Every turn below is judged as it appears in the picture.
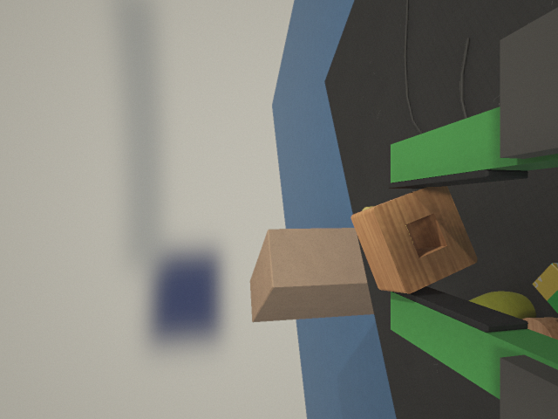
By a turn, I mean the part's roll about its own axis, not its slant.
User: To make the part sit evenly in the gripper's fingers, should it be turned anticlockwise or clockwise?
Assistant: Clockwise

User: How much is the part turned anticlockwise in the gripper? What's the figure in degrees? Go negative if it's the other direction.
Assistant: +19
